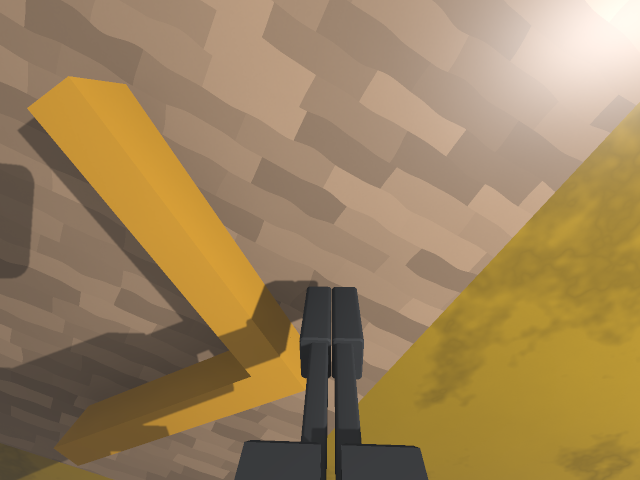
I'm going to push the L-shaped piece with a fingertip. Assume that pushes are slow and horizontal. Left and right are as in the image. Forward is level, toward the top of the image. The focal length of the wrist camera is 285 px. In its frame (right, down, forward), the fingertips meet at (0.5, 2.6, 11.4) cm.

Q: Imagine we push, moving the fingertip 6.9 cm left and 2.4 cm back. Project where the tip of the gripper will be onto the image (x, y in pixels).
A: (175, 344)

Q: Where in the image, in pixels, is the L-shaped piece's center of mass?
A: (185, 340)

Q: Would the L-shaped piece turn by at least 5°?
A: No.

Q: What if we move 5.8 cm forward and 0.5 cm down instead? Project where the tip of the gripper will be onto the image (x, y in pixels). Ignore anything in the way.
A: (334, 151)
